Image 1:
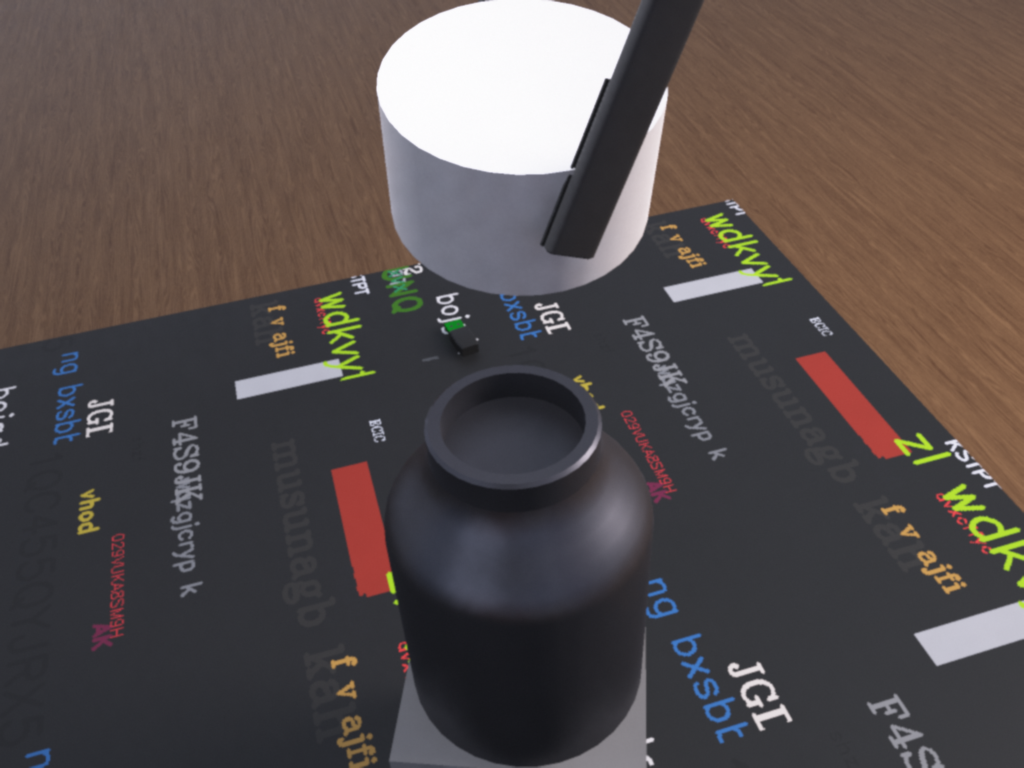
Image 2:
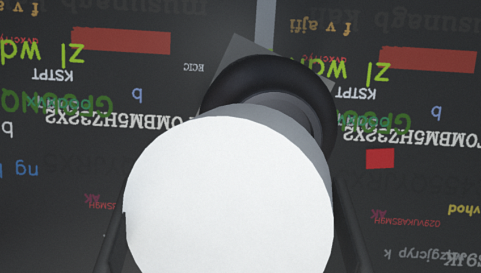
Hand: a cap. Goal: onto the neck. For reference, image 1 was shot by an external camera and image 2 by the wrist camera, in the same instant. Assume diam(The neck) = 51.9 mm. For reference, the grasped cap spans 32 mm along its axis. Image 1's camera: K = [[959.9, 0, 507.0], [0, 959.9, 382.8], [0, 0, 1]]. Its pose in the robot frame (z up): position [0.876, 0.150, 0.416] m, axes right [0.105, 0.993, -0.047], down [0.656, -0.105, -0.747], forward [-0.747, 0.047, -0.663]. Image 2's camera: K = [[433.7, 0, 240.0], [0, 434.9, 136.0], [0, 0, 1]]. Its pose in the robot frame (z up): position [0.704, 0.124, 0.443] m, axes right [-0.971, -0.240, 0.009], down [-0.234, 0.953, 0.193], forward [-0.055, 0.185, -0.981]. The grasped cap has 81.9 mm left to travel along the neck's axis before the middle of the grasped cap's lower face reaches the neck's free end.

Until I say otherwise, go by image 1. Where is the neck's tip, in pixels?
(512, 420)
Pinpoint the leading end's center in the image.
(519, 202)
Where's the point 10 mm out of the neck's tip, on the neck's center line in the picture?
(511, 395)
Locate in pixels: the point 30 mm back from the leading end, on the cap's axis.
(522, 87)
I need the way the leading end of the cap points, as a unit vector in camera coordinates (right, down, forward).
[-0.01, 0.61, 0.79]
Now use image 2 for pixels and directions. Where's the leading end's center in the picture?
(244, 188)
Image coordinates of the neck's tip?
(273, 140)
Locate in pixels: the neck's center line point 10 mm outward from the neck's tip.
(275, 144)
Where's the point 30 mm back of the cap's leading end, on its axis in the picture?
(224, 220)
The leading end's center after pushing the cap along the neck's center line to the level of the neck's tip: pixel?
(241, 139)
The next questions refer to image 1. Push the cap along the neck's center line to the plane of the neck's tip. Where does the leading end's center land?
(531, 458)
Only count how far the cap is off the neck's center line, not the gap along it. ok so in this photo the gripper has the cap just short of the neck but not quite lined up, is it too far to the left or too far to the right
too far to the right
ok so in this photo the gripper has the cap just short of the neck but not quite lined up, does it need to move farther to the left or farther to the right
farther to the left
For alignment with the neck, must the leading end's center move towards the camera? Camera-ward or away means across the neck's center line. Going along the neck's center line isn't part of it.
no
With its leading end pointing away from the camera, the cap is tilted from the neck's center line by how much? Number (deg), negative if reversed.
11.0
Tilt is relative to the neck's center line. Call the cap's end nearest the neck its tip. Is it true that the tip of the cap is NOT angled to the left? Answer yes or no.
no
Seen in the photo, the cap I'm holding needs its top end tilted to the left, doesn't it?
Yes
